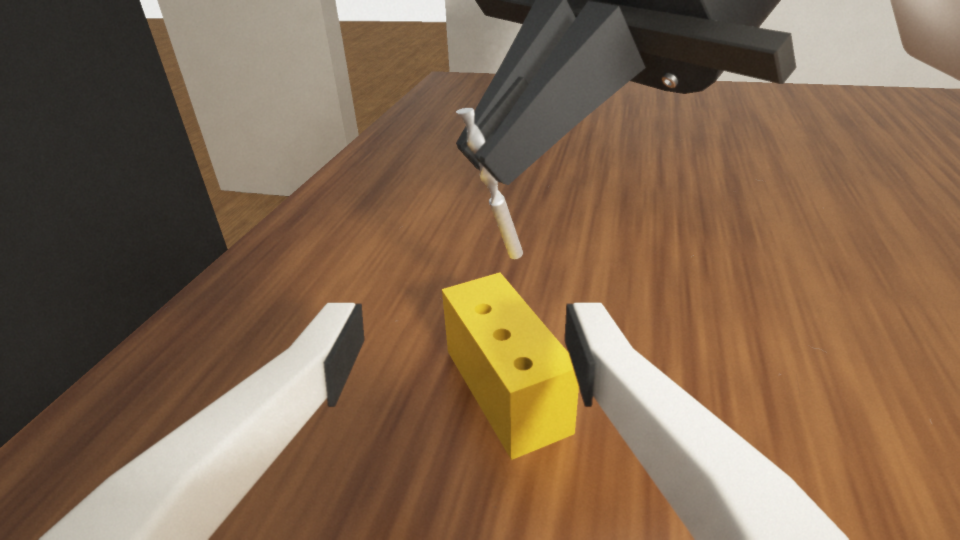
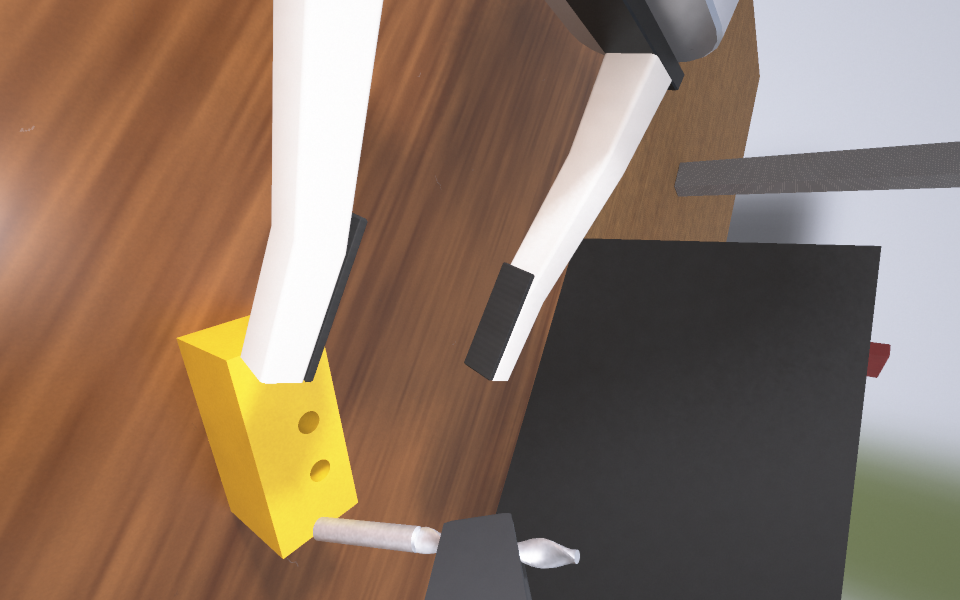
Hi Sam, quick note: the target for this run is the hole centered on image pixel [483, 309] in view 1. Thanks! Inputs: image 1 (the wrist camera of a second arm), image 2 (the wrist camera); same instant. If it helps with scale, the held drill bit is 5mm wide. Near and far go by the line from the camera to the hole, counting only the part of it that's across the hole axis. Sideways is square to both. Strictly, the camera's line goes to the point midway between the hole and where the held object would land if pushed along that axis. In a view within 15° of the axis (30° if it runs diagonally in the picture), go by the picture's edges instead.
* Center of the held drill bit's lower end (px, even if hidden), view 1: (516, 254)
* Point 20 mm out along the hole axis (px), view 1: (481, 263)
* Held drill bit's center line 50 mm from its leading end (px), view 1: (475, 141)
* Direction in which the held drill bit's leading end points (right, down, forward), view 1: [0.27, 0.62, 0.73]
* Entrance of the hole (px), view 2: (320, 470)
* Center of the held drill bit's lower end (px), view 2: (319, 528)
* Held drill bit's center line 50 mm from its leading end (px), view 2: (522, 550)
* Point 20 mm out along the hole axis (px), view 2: (363, 497)
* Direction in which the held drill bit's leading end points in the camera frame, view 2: [-0.92, 0.11, 0.38]
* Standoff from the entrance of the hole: 20.3 mm
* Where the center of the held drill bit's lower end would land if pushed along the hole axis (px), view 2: (275, 495)
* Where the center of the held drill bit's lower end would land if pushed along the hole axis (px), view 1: (516, 300)

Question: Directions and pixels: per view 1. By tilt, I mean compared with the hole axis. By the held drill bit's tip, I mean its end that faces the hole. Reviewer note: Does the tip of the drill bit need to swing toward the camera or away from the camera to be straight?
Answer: The tip needs to swing 15° toward the camera.

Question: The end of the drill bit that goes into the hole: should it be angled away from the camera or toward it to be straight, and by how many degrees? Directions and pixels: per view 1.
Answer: Toward the camera, 15°

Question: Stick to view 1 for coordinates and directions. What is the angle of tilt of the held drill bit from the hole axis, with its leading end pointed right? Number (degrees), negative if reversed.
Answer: 14

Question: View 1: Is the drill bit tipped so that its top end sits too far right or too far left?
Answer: left

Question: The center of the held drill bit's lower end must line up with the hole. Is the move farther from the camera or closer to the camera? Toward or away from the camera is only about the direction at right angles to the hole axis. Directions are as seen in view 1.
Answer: Closer
